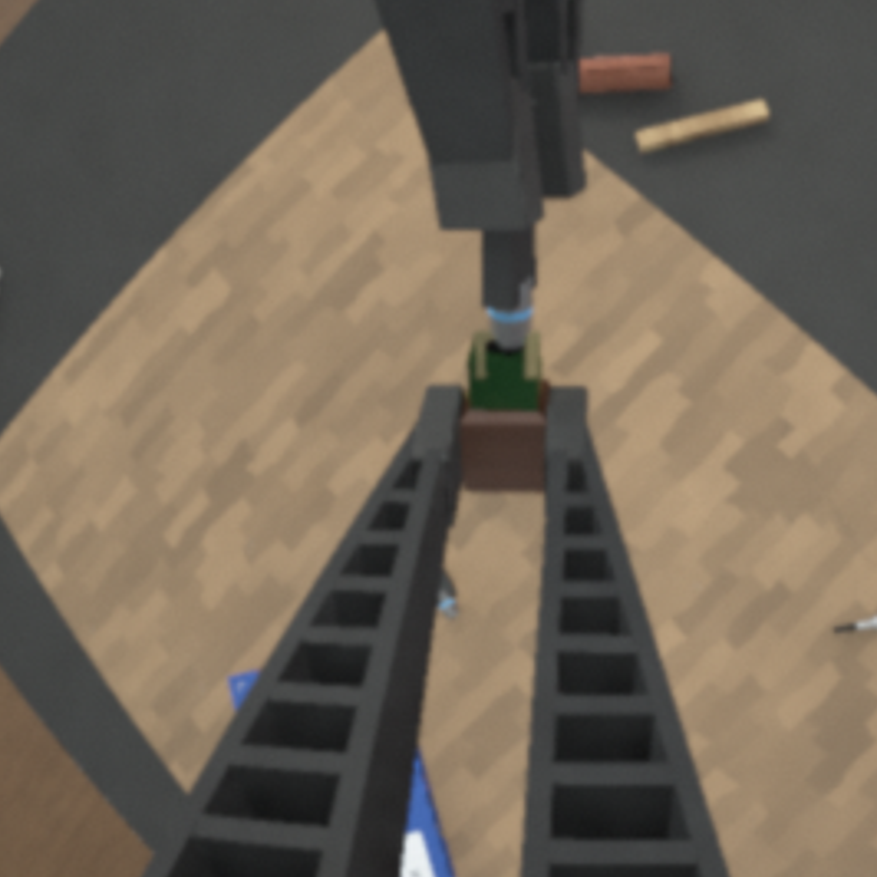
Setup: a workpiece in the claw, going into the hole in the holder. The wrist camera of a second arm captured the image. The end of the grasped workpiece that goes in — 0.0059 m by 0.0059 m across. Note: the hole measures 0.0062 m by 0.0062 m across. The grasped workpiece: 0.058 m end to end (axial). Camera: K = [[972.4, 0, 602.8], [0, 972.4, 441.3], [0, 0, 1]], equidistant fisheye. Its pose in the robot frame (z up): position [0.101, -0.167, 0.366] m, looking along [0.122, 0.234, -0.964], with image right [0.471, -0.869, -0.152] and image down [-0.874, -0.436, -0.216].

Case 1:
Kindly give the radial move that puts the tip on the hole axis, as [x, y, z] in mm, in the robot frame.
[1.6, 2.9, -2.5]
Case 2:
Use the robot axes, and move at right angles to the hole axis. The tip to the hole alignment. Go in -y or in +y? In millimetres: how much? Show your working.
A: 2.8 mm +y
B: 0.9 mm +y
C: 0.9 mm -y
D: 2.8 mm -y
Move right ≈ -0.9 mm, along [0.51, -0.83, -0.23]
Move away from the camera ≈ 4.0 mm, along [0.52, 0.51, -0.68]
y: -0.9 × -0.83 + 4.0 × 0.51 = 2.8 mm
Answer: A
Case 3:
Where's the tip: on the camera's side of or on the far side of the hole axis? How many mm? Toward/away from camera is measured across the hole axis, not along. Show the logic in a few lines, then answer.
Tip at [511, 342], hole at [505, 345]
Gap along the axis ≈ 2.5 mm
Pushed straight in, it lands at [511, 357]
Its miss has a component of 11.8 px towards the camera
Scale that way ≈ 2.92 px/mm
Offset = 11.8 / 2.92 = 4.0 mm
Answer: 4.0 mm to the camera's side
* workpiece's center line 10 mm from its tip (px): [509, 281]
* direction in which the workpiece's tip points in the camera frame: [-0.02, 0.85, 0.53]
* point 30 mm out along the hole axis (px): [500, 158]
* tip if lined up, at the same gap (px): [504, 331]
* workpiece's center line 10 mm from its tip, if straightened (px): [509, 281]
